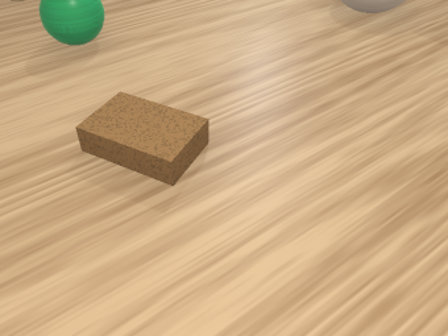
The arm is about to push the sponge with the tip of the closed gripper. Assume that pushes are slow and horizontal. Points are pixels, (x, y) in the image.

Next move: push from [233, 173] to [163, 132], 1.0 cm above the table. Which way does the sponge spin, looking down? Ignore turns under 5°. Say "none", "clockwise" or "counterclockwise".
counterclockwise
